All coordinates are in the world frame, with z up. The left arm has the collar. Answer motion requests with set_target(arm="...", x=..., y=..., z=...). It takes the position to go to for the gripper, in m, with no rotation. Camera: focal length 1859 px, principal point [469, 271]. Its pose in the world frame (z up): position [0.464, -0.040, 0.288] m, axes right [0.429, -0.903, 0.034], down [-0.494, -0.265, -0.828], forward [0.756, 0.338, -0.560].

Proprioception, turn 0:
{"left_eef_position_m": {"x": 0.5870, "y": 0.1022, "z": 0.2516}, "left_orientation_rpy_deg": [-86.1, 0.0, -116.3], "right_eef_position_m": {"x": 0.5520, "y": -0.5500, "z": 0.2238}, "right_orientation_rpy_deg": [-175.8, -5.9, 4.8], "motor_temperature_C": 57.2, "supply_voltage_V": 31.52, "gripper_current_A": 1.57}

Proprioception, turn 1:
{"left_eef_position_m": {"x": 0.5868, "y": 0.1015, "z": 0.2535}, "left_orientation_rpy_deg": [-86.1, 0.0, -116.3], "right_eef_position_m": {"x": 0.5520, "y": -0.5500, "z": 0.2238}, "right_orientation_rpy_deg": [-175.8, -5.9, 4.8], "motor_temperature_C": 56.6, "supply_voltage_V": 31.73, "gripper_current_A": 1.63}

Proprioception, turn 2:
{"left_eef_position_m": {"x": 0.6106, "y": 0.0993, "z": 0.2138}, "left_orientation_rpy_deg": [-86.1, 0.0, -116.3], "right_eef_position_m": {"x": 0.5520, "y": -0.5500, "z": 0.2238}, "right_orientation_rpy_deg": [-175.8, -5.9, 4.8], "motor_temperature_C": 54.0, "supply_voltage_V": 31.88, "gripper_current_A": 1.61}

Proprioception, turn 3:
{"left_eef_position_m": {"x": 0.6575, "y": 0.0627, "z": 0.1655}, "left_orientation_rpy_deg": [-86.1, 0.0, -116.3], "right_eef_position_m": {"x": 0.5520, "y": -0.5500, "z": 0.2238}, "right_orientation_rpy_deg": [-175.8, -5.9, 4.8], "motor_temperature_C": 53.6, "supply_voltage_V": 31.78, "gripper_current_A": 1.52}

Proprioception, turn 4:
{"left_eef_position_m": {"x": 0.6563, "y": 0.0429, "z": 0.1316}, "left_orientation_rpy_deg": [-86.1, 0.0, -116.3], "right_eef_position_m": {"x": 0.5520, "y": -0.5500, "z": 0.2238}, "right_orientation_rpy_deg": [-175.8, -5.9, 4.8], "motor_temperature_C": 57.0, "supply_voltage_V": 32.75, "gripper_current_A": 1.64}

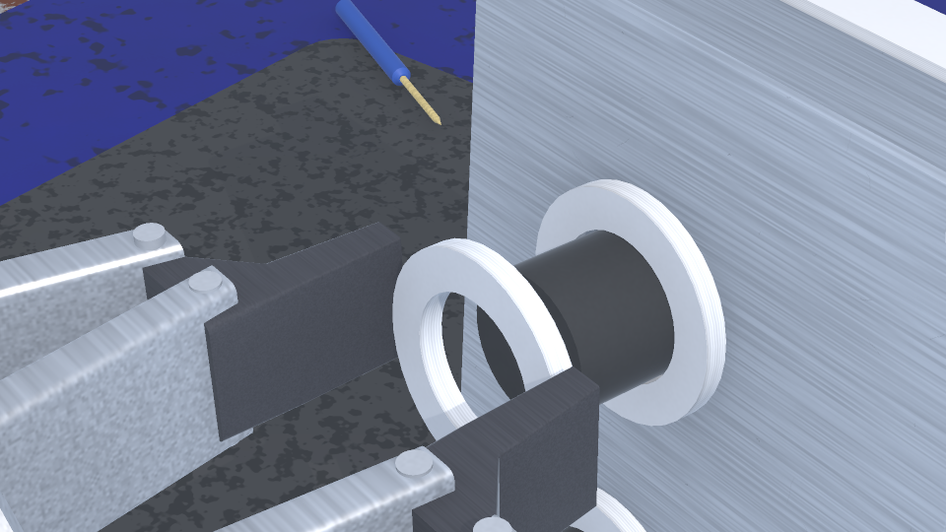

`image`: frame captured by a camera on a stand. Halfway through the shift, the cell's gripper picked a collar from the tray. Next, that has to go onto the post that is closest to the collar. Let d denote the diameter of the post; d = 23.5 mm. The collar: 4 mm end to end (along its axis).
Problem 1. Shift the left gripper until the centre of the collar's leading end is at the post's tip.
set_target(arm="left", x=0.6618, y=0.0402, z=0.1316)
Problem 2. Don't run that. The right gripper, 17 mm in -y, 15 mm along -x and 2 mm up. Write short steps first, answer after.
Now at {"x": 0.5520, "y": -0.5500, "z": 0.2238}
Move by {"x": -0.0150, "y": -0.0170, "z": 0.0020}
x: 0.5520 - 0.0150 = 0.5370
y: -0.5500 - 0.0170 = -0.5670
z: 0.2238 + 0.0020 = 0.2258
So: set_target(arm="right", x=0.5370, y=-0.5670, z=0.2258)
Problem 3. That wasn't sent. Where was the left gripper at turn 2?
{"x": 0.6106, "y": 0.0993, "z": 0.2138}
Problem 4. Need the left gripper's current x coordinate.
0.6563 m
